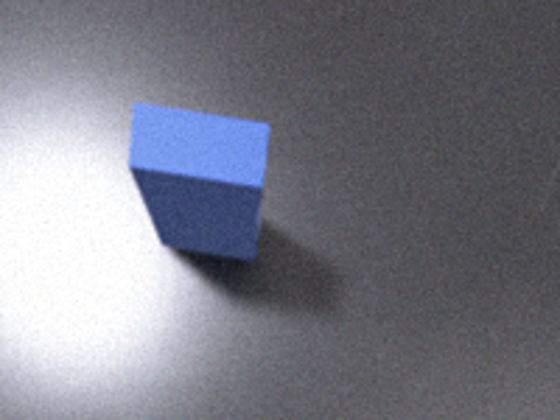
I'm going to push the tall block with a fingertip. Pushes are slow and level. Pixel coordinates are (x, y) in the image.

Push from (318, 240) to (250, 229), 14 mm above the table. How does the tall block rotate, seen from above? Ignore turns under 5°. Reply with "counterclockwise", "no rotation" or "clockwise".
no rotation
